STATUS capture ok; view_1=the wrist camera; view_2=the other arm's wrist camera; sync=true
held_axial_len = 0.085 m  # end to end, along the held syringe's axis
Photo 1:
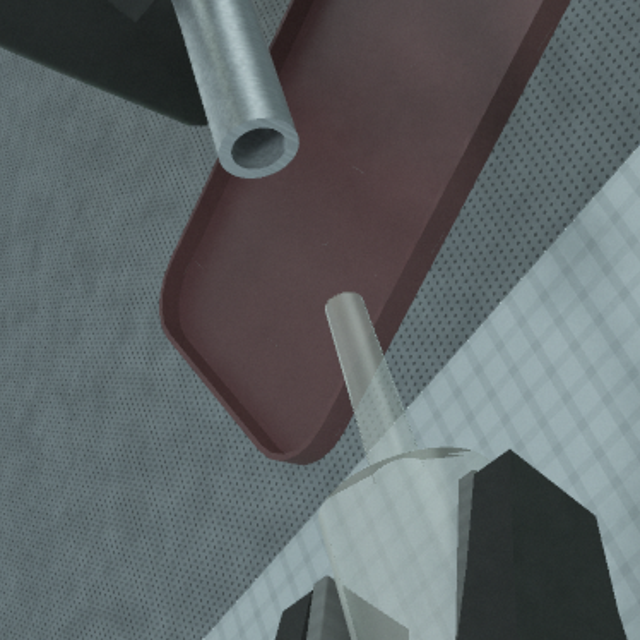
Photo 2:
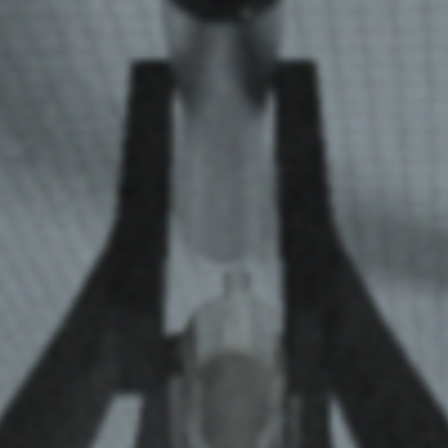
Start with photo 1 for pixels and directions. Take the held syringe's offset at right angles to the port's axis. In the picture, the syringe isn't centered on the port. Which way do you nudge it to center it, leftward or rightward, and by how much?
Leftward, 4 mm
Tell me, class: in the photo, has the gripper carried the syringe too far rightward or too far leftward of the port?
It has carried it too far rightward.
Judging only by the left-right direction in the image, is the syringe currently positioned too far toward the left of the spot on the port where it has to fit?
No
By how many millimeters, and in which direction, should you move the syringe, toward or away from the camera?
2 mm toward the camera
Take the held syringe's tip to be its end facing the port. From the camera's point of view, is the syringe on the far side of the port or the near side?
The far side
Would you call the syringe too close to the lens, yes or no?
No
